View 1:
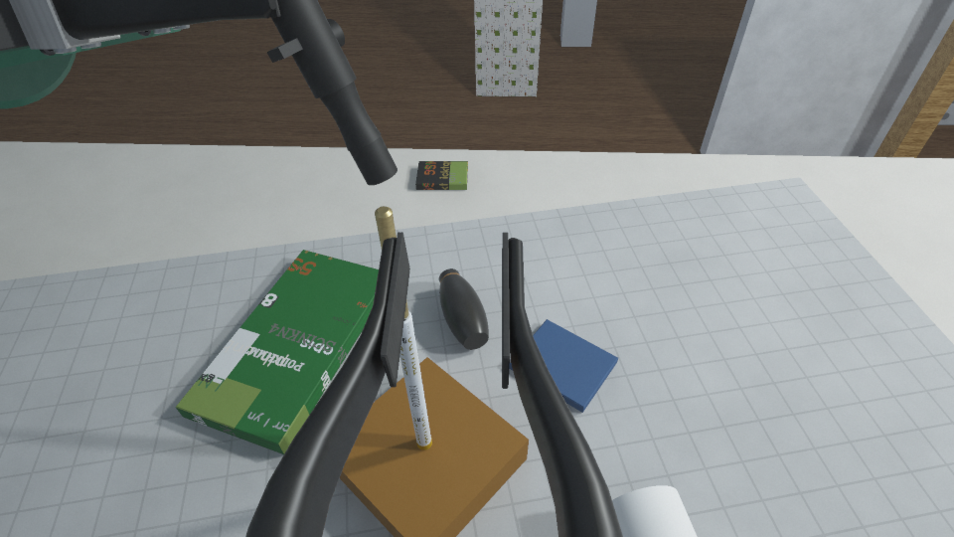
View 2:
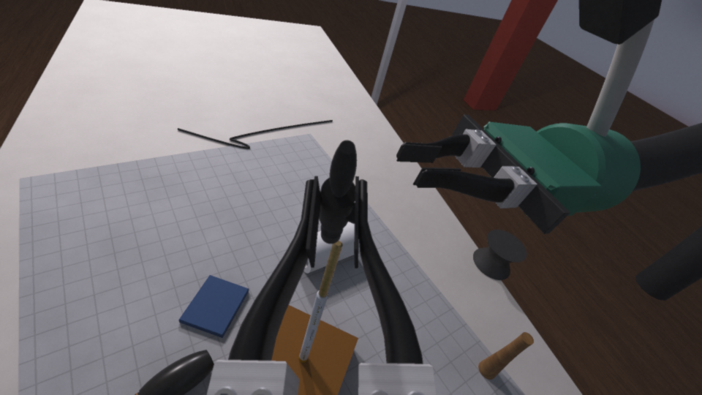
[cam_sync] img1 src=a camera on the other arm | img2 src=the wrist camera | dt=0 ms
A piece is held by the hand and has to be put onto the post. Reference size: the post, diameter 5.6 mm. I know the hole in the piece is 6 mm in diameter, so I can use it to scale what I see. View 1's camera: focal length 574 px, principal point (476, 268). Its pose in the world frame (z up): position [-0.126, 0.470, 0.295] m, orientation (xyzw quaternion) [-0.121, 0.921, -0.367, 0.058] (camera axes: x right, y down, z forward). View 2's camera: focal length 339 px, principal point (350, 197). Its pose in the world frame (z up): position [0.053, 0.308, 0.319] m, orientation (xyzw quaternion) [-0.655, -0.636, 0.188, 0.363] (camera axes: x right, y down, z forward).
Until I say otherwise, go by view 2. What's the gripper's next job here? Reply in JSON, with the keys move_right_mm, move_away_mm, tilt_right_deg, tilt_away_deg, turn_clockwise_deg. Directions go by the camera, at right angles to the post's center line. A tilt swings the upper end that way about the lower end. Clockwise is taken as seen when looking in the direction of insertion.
{"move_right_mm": 5.0, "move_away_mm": 2.7, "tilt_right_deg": 1, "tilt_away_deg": 26, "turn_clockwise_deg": 0}
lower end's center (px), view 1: (382, 177)
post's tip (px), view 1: (382, 209)
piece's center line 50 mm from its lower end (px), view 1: (297, 14)
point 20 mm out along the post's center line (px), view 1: (373, 156)
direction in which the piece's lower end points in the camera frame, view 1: [0.38, 0.79, 0.47]
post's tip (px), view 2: (338, 243)
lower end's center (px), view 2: (330, 234)
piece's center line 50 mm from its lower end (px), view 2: (337, 200)
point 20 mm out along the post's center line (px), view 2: (345, 218)
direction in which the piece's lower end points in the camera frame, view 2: [-0.10, 0.36, 0.93]
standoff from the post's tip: 0.8 cm
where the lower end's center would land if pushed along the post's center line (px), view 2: (328, 244)
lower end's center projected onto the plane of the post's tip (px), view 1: (386, 198)
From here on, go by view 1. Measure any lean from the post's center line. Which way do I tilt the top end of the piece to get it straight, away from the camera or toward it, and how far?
Toward the camera, 20 degrees
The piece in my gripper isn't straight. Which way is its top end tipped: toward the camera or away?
Away from the camera.
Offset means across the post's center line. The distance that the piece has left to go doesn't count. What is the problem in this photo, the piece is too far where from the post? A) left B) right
B
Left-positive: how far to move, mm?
2 mm
